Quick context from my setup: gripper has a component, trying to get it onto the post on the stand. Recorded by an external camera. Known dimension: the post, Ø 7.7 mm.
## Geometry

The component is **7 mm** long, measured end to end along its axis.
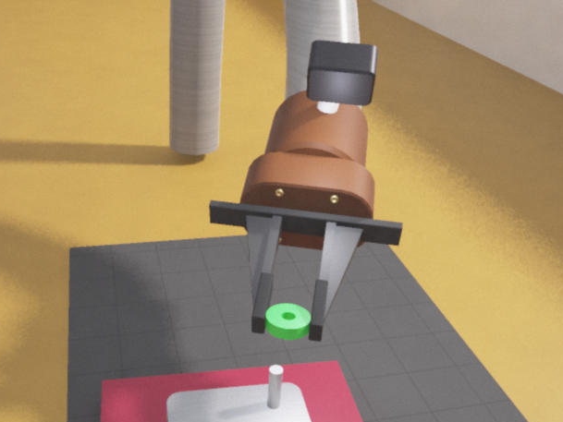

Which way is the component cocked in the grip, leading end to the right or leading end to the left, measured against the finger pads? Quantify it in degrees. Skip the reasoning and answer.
0 degrees
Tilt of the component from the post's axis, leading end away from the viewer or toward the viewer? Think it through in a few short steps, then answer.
Leading end at [287, 327]
10 mm back along its center line: [288, 311]
If it were straight, that would be at [288, 312]
The difference has a component of 0.6 px away from the viewer
At about 1.09 px/mm, that's 0.6 / 1.09 = 0.6 mm
Its tail end leans asin(0.6 / 10) = 3° that way, so its leading end points toward the viewer
Answer: Toward
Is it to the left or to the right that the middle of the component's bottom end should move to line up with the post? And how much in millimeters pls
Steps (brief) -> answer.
Leading end at [287, 327], post at [276, 369]
Gap along the axis ≈ 29.0 mm
Pushed straight on, it lands at [283, 368]
Its miss has a component of 7.3 px to the right
Scale that way ≈ 1.76 px/mm
Offset = 7.3 / 1.76 = 4.1 mm
Answer: Left, 4.1 mm
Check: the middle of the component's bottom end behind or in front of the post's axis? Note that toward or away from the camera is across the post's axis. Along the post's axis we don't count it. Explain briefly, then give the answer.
Leading end at [287, 327], post at [276, 369]
Gap along the axis ≈ 29.0 mm
Pushed straight on, it lands at [283, 368]
Its miss has a component of 2.3 px away from the viewer
Scale that way ≈ 1.17 px/mm
Offset = 2.3 / 1.17 = 2.0 mm
Answer: Behind
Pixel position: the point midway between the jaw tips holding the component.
[286, 329]
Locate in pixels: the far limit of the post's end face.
[276, 365]
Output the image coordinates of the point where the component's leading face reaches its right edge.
[309, 329]
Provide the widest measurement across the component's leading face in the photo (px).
44 px
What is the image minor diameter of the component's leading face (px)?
25 px
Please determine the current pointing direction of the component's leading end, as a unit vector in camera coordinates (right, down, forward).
[-0.07, 0.90, 0.43]
